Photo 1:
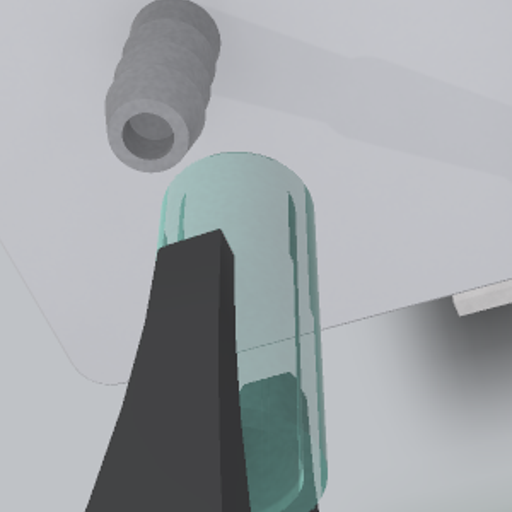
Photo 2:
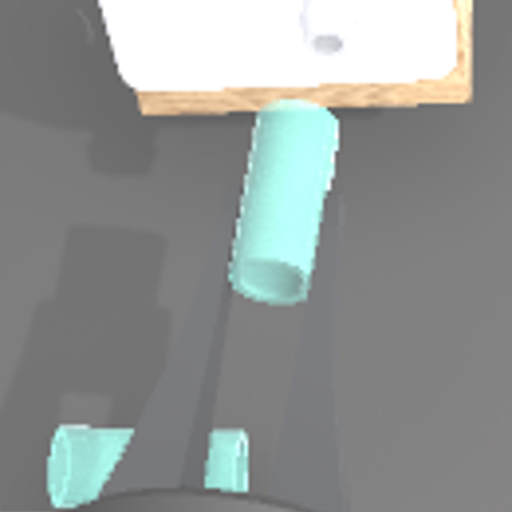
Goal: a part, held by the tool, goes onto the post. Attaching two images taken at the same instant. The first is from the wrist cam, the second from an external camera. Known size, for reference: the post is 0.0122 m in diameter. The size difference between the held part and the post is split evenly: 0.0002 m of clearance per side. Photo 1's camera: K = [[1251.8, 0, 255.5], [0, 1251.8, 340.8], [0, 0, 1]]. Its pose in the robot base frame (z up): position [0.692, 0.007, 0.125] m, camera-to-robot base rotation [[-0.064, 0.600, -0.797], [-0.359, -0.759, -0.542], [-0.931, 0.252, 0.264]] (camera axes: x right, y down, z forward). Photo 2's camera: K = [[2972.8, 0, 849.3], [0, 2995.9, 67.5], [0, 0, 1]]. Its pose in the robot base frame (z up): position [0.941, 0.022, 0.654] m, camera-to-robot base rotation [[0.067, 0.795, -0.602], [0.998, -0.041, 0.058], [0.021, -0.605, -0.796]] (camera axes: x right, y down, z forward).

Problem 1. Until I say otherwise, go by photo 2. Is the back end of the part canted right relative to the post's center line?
No
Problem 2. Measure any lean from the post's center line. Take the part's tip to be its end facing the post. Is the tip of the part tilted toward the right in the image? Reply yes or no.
yes
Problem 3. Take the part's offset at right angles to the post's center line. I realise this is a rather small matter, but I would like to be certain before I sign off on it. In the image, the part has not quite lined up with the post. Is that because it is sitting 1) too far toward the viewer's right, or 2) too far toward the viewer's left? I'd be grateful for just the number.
2
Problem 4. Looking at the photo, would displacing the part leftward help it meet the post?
No
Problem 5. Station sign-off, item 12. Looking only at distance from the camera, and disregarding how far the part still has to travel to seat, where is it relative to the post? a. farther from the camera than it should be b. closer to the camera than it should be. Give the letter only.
a
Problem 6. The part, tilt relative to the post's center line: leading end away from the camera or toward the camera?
Toward
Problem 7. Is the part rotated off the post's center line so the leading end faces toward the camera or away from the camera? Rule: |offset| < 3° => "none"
none
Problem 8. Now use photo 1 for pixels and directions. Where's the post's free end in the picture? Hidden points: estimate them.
[148, 136]
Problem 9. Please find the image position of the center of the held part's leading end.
[237, 215]
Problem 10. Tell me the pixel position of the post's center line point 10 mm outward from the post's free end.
[136, 179]
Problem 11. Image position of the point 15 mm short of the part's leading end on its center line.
[235, 303]
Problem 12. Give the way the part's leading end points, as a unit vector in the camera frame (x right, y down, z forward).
[0.01, -0.67, 0.75]
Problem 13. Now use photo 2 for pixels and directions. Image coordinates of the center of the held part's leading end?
[298, 122]
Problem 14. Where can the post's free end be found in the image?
[327, 43]
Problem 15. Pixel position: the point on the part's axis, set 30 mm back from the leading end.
[277, 246]
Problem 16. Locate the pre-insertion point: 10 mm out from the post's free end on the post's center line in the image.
[325, 83]
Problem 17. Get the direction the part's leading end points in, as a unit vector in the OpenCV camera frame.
[0.03, -0.81, 0.58]
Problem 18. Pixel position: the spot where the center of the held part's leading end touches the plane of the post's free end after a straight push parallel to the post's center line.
[301, 73]
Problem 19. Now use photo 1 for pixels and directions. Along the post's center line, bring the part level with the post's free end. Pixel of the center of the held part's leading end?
[245, 160]
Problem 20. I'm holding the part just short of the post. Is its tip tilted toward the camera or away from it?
Toward the camera.
